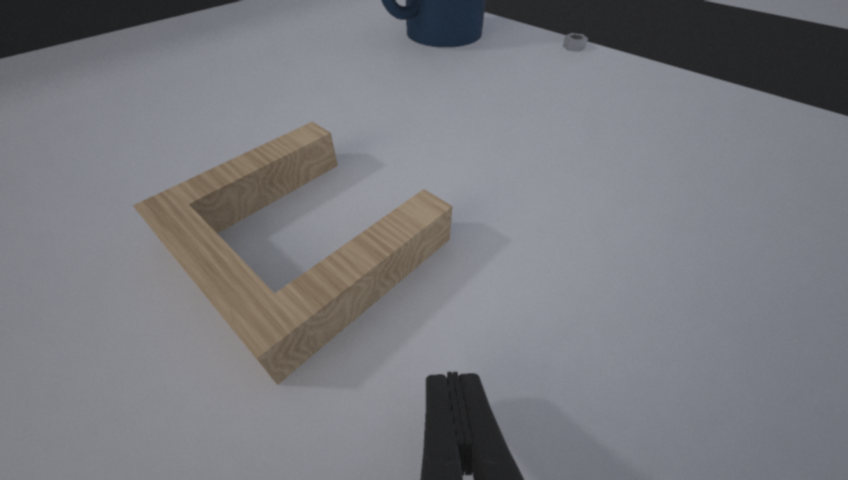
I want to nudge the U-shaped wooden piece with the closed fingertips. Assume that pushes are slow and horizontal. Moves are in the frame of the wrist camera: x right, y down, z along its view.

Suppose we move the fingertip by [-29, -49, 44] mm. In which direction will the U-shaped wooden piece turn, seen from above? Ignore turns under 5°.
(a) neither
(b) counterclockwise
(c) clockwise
b

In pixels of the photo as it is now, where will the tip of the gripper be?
[375, 226]

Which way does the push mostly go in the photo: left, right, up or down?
up
